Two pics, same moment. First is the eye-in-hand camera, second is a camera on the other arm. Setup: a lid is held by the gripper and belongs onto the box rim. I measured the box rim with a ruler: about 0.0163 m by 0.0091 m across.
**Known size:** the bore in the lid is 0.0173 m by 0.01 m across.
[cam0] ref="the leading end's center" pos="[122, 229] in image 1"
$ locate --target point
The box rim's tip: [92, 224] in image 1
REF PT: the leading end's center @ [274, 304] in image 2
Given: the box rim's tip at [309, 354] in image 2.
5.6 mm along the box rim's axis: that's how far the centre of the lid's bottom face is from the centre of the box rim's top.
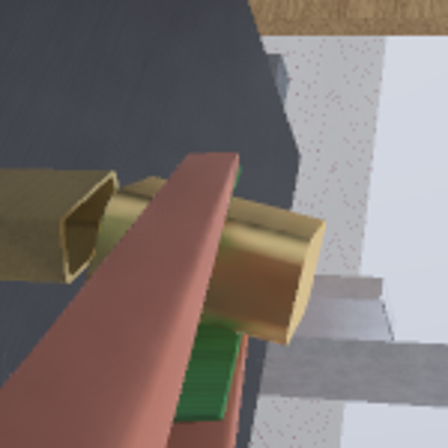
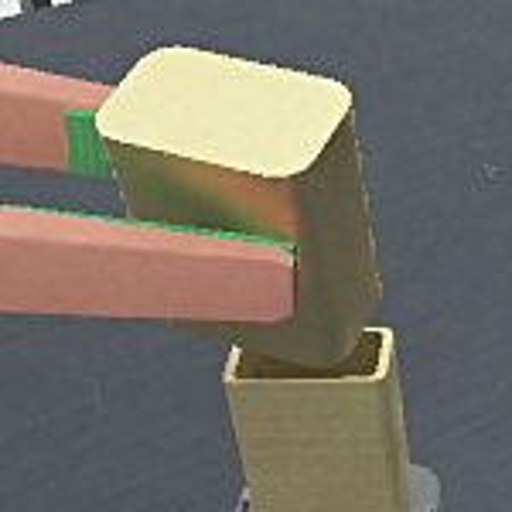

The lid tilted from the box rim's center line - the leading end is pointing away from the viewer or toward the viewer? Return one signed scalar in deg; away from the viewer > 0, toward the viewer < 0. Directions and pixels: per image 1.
-8
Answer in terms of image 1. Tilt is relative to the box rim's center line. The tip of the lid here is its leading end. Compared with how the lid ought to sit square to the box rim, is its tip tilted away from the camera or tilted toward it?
Toward it
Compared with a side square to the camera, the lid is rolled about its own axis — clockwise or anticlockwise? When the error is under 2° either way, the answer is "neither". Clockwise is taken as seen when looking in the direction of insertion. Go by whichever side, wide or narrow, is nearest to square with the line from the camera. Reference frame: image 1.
anticlockwise
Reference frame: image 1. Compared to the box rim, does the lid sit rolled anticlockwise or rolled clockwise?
clockwise
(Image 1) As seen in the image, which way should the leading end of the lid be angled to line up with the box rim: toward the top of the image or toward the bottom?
bottom
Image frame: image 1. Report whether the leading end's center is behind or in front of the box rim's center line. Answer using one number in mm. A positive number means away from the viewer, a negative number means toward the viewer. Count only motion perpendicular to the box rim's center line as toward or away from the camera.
-3.0
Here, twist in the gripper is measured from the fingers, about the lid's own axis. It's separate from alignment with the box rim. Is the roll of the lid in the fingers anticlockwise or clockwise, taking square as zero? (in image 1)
clockwise
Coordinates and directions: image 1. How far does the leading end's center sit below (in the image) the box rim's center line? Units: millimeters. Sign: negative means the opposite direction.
+0.6
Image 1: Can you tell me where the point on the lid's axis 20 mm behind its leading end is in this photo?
[270, 268]
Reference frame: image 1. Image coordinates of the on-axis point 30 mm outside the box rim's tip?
[311, 231]
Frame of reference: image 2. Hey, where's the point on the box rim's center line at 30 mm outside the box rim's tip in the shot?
[261, 78]
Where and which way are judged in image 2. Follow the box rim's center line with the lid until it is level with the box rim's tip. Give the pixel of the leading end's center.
[282, 350]
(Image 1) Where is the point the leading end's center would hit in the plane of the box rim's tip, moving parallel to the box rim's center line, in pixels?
[81, 228]
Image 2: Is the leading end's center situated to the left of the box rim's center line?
yes
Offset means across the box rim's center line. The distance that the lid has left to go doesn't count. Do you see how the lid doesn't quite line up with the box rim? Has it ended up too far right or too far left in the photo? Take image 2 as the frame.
It's ended up too far left.
